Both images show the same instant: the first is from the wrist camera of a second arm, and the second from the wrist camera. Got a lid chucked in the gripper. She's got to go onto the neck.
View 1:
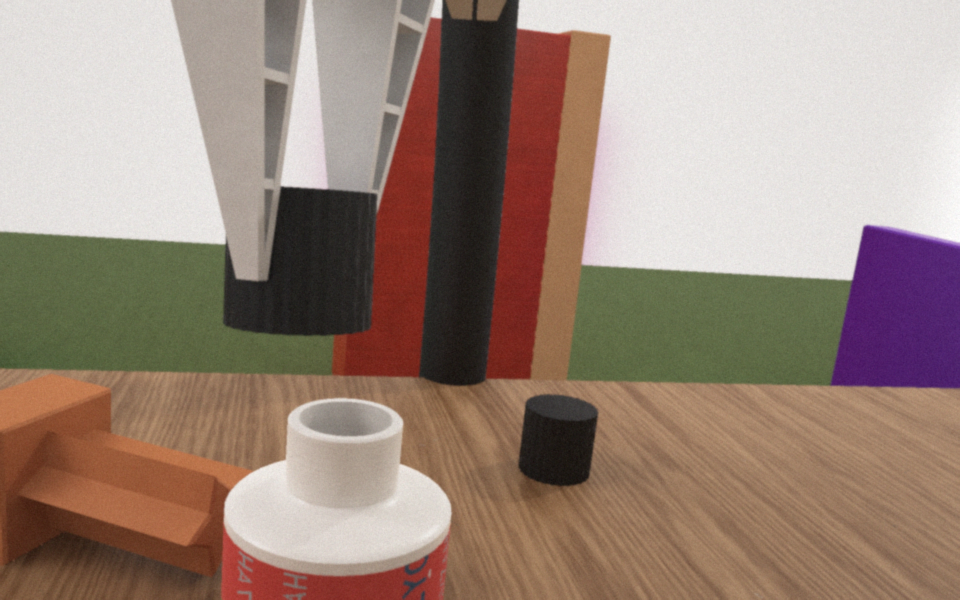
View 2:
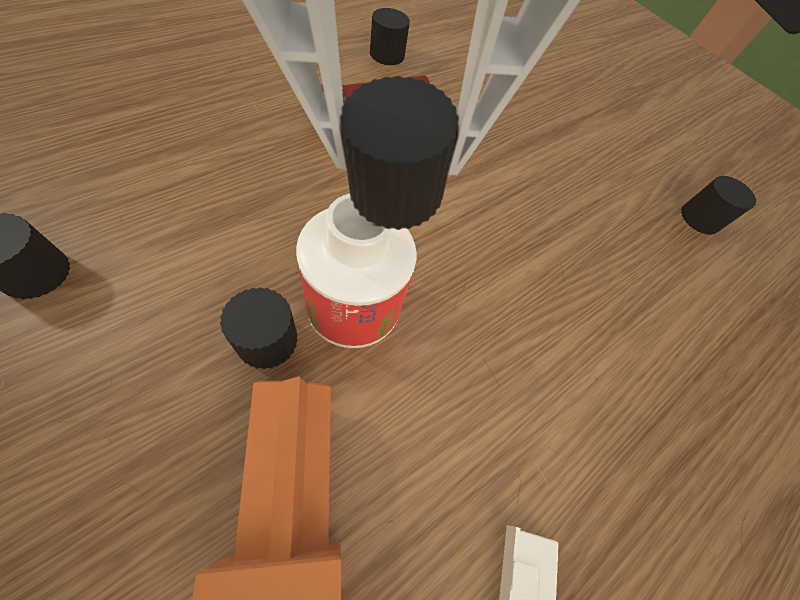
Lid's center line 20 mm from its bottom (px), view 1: (301, 239)
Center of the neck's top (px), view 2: (360, 217)
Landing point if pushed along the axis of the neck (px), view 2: (388, 233)
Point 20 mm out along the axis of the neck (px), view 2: (362, 182)
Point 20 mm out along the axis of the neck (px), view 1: (351, 341)
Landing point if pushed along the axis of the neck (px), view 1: (293, 426)
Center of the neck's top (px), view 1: (346, 417)
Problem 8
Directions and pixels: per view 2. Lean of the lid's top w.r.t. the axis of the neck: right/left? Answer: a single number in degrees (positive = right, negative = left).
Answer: -6
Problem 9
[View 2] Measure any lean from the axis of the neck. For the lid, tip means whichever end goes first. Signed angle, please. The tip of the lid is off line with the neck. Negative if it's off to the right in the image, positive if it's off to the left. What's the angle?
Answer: -6°
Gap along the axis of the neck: 25.4 mm
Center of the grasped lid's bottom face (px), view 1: (298, 324)
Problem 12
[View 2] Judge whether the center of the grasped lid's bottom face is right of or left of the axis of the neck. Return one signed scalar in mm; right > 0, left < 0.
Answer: 12.7
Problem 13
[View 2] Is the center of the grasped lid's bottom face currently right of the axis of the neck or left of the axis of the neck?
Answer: Right
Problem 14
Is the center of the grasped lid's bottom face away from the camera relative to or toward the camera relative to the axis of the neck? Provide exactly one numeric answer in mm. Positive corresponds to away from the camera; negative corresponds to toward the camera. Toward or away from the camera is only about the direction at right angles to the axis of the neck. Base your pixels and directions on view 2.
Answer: -6.4
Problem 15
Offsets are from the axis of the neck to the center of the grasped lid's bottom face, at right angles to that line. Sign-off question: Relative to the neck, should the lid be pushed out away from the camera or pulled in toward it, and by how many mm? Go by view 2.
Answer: Out away from the camera, 6.4 mm
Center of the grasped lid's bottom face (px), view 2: (396, 190)
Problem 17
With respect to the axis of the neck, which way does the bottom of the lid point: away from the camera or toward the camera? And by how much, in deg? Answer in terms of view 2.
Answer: Away, 5°
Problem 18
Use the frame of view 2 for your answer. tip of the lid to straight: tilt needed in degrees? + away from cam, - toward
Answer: -5°
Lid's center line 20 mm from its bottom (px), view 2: (398, 148)
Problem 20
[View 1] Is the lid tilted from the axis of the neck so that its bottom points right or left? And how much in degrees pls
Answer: Right, 1°
